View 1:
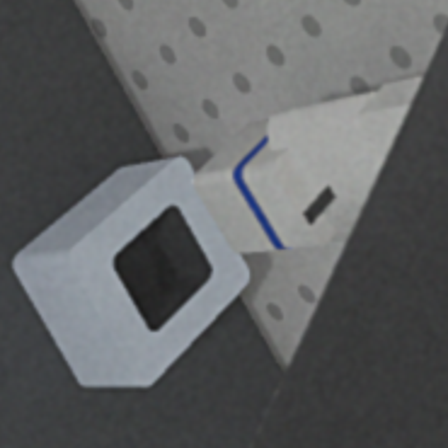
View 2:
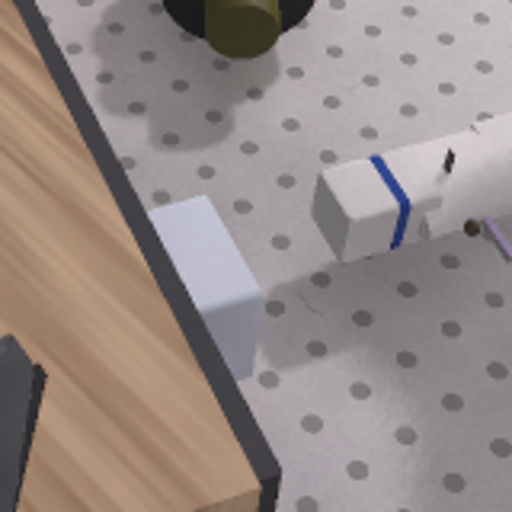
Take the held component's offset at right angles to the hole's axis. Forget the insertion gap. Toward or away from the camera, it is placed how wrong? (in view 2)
Too far away from the camera
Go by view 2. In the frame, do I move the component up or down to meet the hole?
down
